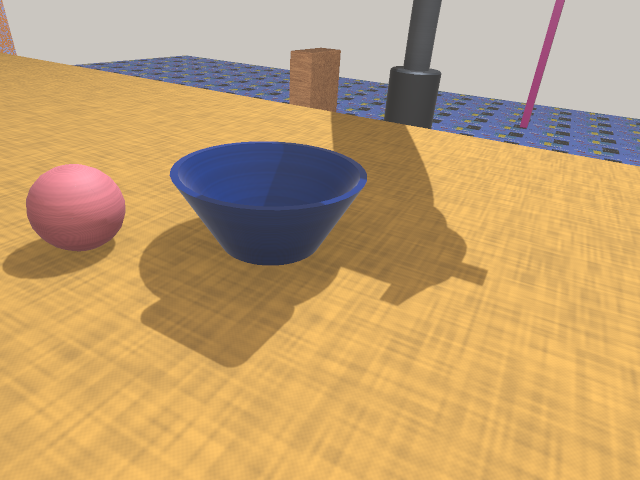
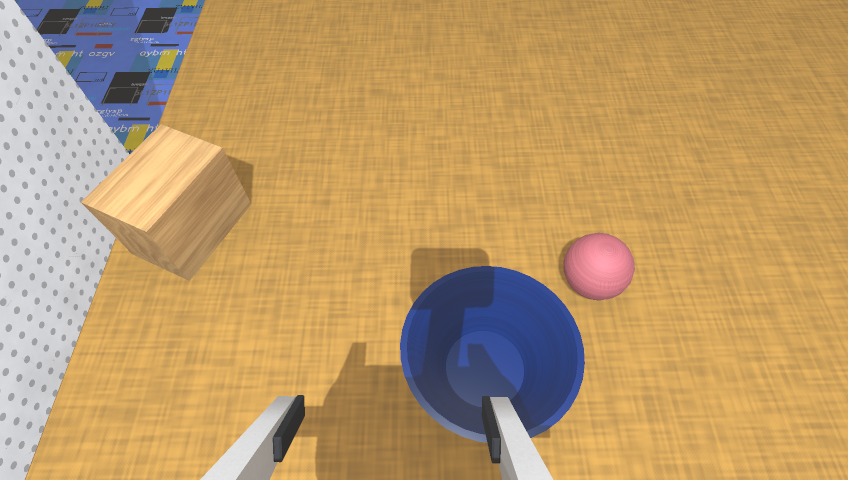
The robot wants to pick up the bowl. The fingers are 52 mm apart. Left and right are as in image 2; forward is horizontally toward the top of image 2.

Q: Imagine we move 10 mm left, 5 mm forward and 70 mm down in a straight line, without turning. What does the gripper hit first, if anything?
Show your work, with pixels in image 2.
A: Path of the gripper's tip: (393, 405) to (378, 434)
Height above the table: 133 mm to 63 mm
Nothing is in the way.
Answer: Nothing
